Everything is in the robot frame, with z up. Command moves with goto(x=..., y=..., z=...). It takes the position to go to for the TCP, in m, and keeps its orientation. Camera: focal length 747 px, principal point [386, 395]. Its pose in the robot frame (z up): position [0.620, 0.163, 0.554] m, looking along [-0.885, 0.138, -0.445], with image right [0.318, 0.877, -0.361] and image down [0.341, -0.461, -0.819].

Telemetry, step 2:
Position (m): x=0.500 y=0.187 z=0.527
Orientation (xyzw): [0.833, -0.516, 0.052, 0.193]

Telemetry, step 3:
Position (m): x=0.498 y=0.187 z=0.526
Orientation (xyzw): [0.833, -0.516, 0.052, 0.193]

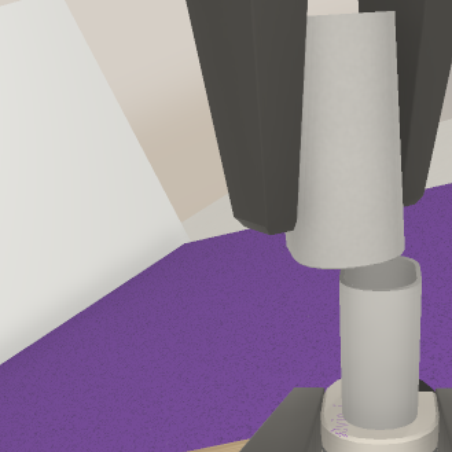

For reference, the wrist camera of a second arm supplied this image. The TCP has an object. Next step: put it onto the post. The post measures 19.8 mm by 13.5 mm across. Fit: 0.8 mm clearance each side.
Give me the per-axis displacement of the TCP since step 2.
x=-0.002 y=0.000 z=-0.001

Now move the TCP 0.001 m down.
goto(x=0.498, y=0.187, z=0.525)
